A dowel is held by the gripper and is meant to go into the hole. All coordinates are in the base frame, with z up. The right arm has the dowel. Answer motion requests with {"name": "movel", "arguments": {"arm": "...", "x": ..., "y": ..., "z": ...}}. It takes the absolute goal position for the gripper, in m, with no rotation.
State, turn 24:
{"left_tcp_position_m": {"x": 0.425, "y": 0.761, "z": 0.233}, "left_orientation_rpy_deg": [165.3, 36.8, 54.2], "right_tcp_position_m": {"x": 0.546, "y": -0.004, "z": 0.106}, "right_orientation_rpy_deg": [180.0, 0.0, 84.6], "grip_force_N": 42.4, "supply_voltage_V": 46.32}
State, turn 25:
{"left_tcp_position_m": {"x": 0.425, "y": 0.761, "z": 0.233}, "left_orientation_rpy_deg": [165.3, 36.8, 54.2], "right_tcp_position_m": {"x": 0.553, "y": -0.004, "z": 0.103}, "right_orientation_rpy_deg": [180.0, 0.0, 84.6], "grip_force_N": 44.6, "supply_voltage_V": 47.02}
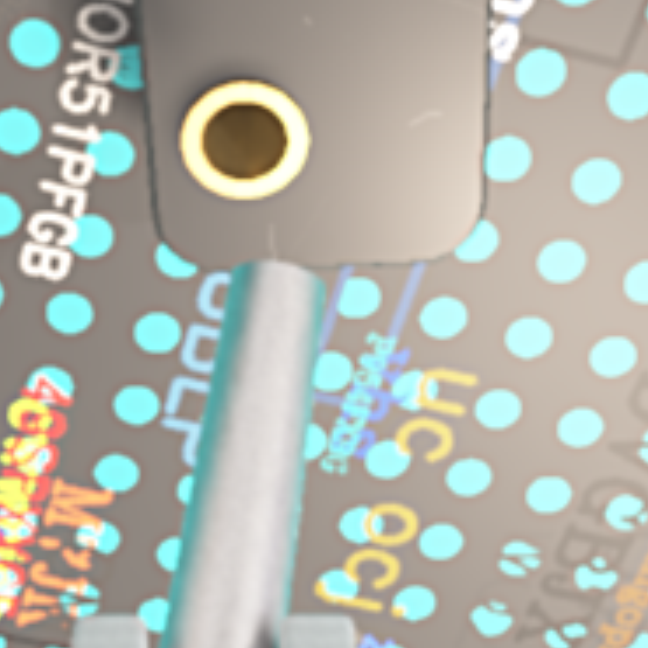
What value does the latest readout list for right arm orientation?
[180.0, 0.0, 84.6]

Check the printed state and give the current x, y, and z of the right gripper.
{"x": 0.553, "y": -0.004, "z": 0.103}

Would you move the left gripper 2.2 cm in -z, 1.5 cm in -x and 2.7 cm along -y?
{"name": "movel", "arguments": {"arm": "left", "x": 0.410, "y": 0.734, "z": 0.211}}
